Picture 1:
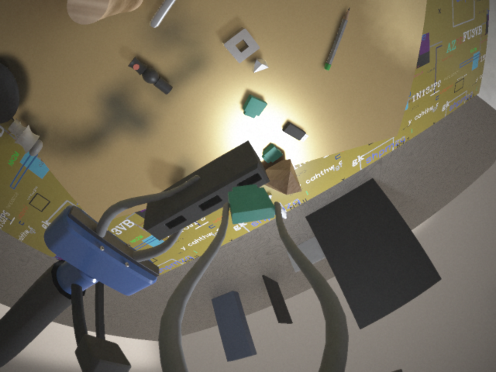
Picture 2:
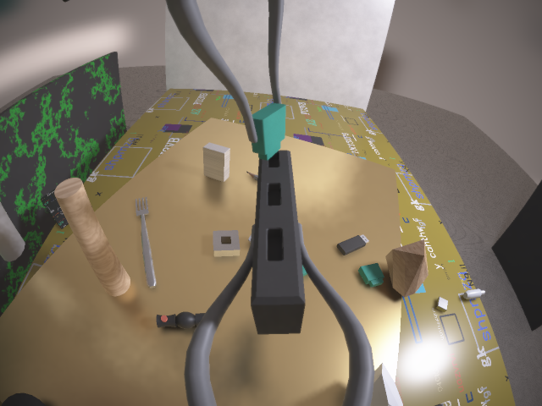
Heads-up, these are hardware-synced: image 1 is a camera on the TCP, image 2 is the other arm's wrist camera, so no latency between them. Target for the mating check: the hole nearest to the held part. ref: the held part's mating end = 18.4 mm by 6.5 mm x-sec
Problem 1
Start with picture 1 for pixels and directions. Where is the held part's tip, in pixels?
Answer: [244, 189]
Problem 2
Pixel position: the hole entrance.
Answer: [249, 181]
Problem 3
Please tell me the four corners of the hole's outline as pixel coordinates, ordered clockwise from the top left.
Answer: [236, 184], [257, 172], [261, 178], [240, 190]
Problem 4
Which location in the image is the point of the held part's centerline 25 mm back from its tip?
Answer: [252, 211]
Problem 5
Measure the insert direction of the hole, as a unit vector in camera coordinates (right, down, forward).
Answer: [-0.19, -0.62, 0.76]
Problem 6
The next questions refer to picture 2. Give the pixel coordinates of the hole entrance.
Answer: [273, 159]
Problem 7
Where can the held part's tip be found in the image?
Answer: [269, 153]
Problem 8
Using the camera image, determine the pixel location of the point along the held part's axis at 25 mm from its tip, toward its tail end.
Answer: [268, 116]
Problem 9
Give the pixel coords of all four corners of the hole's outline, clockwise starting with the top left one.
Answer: [268, 151], [278, 151], [279, 166], [268, 167]
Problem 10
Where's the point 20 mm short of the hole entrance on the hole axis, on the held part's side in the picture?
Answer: [272, 132]
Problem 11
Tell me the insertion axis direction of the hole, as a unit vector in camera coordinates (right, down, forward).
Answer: [0.04, 0.74, 0.67]
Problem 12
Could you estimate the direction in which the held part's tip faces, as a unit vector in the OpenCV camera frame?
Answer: [0.04, 0.77, 0.64]
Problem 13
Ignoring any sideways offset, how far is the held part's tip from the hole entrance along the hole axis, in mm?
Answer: 7.3 mm
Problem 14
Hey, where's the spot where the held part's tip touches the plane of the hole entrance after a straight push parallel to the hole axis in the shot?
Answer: [270, 162]
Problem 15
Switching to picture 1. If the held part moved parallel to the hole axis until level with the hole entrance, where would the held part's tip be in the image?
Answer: [242, 183]
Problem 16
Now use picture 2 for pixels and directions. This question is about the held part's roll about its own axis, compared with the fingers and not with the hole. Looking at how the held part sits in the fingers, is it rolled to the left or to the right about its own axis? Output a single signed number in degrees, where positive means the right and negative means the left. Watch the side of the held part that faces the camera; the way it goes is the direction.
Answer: -2
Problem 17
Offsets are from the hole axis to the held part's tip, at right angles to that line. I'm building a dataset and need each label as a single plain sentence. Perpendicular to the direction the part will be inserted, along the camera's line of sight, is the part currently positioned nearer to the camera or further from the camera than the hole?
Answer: It is positioned nearer to the camera.
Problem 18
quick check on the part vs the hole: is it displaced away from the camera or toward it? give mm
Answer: toward the camera, 4.5 mm
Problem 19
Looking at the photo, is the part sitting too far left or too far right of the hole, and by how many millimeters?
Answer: Too far left, 2.1 mm
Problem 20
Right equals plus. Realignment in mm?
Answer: 2.1 mm
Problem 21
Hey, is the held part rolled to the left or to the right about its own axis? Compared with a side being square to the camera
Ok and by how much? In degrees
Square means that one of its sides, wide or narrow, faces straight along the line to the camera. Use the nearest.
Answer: Left, 31°
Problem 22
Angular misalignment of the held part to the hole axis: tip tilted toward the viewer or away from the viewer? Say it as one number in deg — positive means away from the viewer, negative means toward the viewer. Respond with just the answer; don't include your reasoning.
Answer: -2
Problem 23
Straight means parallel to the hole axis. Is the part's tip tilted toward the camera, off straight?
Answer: Yes.
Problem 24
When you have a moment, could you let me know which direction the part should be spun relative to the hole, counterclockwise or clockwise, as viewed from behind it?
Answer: Counterclockwise
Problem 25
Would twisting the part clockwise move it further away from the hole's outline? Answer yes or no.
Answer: Yes
